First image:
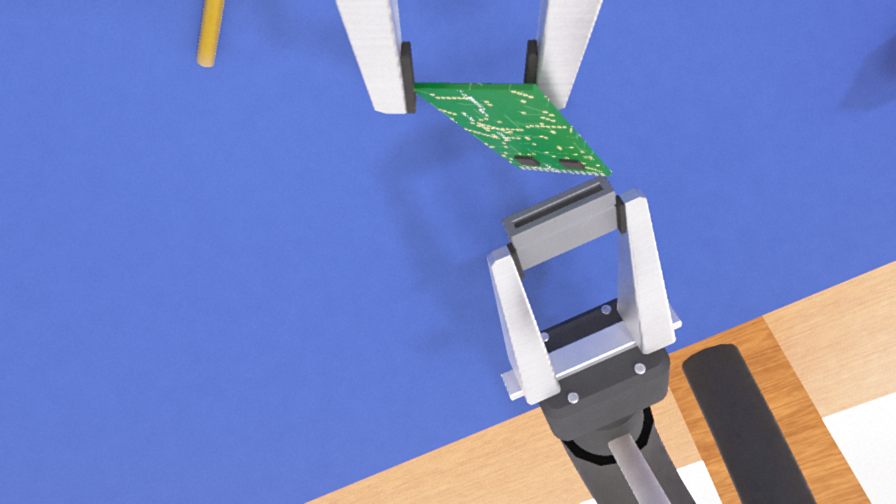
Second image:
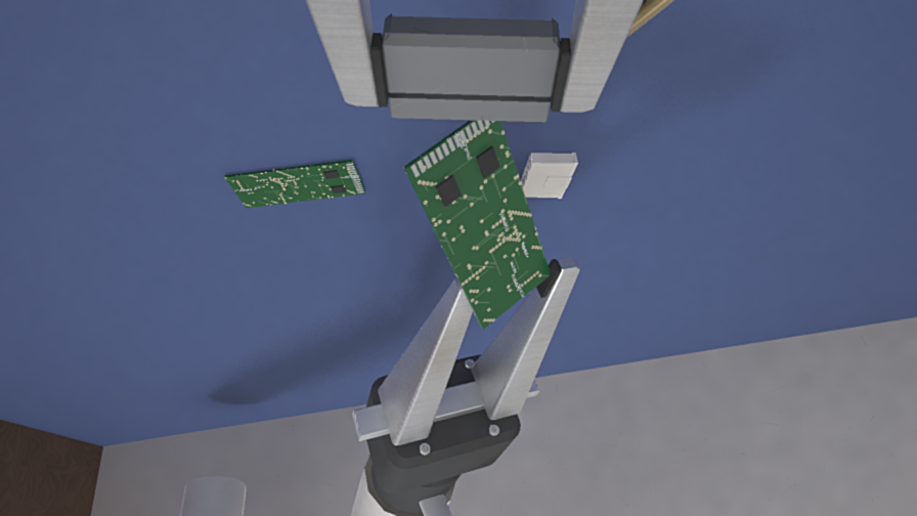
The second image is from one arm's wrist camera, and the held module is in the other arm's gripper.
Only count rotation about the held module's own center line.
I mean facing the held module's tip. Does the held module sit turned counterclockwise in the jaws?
Yes
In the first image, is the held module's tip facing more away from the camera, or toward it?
Away
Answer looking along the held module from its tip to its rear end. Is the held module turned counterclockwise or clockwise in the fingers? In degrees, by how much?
Counterclockwise, 12°
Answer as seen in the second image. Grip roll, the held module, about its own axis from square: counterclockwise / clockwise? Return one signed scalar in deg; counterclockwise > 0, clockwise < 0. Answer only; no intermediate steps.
12
